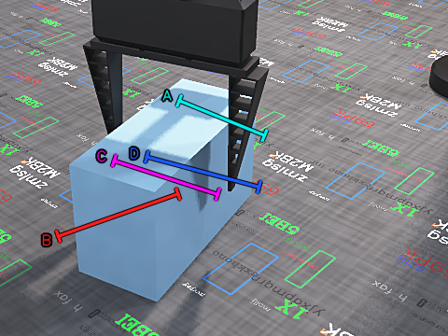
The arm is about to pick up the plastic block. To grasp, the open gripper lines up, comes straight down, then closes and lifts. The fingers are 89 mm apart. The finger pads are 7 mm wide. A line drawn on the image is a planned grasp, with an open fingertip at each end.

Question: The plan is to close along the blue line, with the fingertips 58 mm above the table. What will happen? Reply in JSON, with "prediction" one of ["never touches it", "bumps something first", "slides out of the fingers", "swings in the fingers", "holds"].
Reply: {"prediction": "bumps something first"}
